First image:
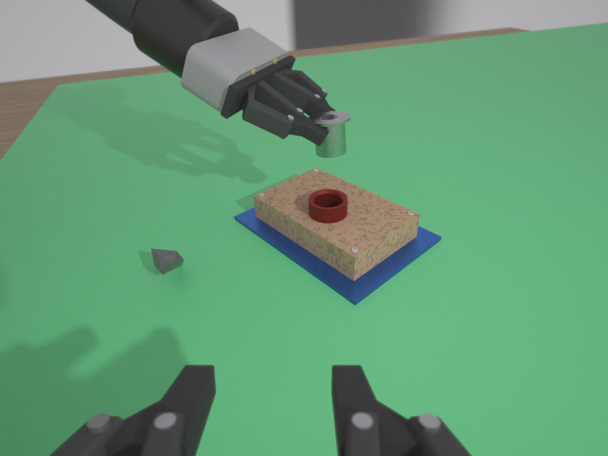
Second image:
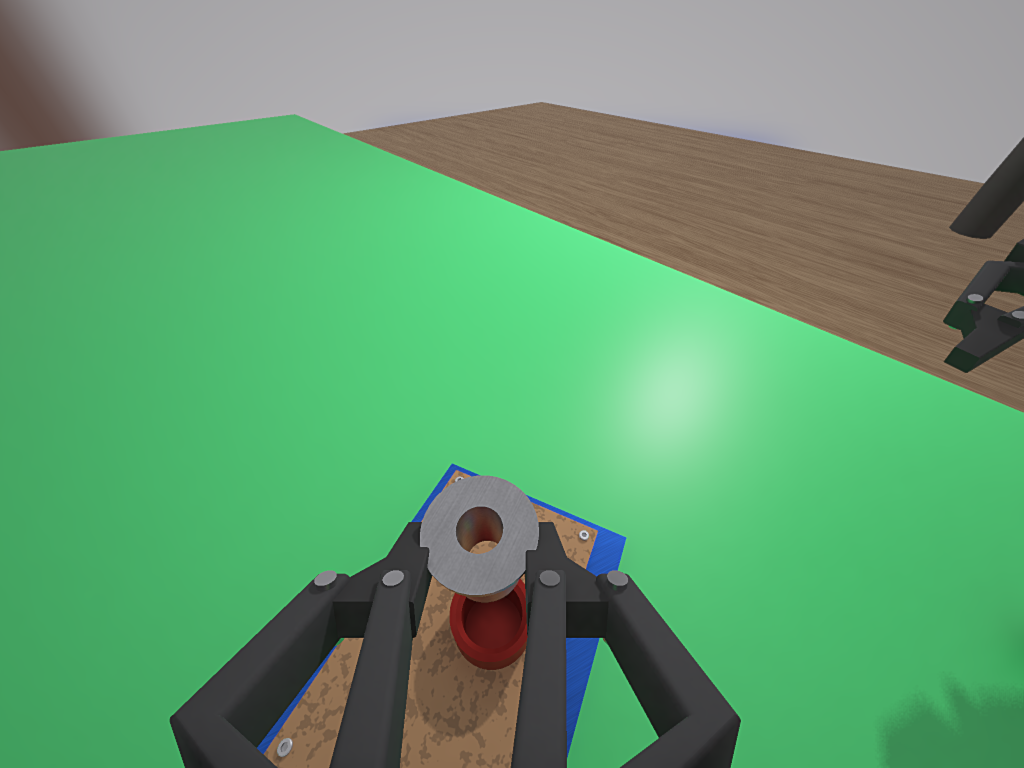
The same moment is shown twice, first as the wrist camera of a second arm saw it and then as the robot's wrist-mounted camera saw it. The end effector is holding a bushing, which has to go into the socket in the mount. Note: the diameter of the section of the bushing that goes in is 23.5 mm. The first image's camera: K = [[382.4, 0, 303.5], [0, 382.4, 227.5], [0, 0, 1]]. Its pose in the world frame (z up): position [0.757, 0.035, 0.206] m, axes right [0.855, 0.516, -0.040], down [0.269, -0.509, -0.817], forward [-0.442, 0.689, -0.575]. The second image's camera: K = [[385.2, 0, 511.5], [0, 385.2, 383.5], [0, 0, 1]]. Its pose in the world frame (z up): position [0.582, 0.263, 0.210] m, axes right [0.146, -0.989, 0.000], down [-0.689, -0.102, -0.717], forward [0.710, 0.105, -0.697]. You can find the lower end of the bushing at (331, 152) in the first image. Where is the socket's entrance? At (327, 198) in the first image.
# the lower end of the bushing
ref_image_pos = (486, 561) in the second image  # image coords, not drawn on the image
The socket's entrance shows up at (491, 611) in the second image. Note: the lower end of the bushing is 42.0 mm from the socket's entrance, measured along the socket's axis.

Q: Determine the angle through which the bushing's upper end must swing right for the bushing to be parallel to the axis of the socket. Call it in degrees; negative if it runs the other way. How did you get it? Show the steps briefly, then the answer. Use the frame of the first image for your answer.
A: Bottom at (331, 152)
20 mm back along its center line: (329, 126)
If it were straight, that would be at (331, 126)
The difference has a component of 1.8 px left
At about 1.35 px/mm, that's 1.8 / 1.35 = 1.3 mm
Its upper end leans asin(1.3 / 20) = 4° that way, so its bottom points right
Answer: 4

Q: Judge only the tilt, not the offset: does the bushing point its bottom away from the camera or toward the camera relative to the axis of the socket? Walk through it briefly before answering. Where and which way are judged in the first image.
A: Bottom at (331, 152)
20 mm back along its center line: (329, 126)
If it were straight, that would be at (331, 126)
The difference has a component of 0.4 px away from the camera
At about 0.49 px/mm, that's 0.4 / 0.49 = 0.8 mm
Its upper end leans asin(0.8 / 20) = 2° that way, so its bottom points toward the camera
Answer: toward

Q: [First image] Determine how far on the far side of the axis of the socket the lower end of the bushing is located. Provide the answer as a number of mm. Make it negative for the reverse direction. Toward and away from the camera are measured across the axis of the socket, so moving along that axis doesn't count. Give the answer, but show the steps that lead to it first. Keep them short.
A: The first image: bottom at (331, 152), socket at (327, 198)
The second image: bottom at (486, 561), socket at (491, 611)
Let g be the gap along the axis, d the offset away from the first image's camera, and s the offset to the right in the first image
s ≈ 2.7 mm
In the first image it looks 35.7 mm out along the axis: 0.86 g + 0.51 d = 35.7
In the second image it looks 0.3 mm across the axis (right is positive): -0.98 d - 0.17 s = 0.3
Solving: g = 42.0 mm, d = -0.8 mm
Answer: -0.8
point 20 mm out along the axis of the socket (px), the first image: (327, 177)
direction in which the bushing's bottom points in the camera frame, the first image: [0.10, 0.84, 0.53]
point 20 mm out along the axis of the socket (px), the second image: (489, 593)
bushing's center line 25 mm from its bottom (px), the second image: (480, 531)
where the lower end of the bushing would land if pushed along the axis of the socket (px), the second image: (491, 603)
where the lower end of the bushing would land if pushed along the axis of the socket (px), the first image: (331, 199)

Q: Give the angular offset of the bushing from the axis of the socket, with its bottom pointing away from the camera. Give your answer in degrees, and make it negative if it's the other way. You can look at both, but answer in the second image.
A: 4

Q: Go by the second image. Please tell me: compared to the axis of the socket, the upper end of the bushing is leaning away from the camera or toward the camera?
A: toward
